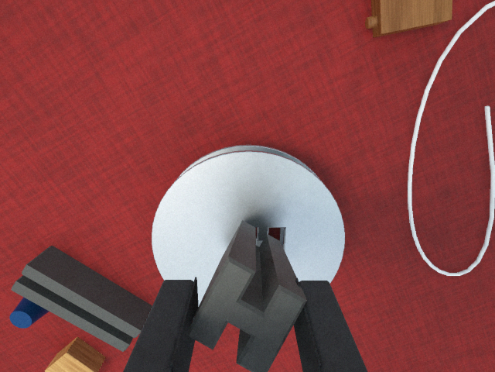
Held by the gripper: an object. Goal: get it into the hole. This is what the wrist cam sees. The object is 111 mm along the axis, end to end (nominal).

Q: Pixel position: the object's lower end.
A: x=250, y=249

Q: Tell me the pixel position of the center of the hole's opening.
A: x=262, y=247

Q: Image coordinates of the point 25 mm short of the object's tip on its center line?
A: x=250, y=257

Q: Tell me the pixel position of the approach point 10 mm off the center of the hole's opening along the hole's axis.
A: x=263, y=254

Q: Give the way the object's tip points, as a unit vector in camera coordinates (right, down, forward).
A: [0.03, 0.00, 1.00]

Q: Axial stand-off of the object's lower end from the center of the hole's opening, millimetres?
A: 6.5 mm

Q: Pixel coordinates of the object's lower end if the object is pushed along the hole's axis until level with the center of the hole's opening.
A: x=250, y=244

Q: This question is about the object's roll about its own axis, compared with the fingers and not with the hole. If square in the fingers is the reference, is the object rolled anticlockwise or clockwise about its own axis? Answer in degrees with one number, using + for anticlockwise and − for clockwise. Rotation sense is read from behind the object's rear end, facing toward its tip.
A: -28.3

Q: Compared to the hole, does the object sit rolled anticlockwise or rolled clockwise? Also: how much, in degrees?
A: Clockwise, 28.1°

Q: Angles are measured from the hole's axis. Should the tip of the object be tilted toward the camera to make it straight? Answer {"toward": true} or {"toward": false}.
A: {"toward": true}

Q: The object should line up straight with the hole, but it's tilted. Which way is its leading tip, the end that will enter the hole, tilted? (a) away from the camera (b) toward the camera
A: a

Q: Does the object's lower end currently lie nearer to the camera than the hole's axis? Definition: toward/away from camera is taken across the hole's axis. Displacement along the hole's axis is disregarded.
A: Yes

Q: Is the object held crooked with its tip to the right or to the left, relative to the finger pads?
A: Right

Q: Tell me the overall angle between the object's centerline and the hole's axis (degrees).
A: 18.4°
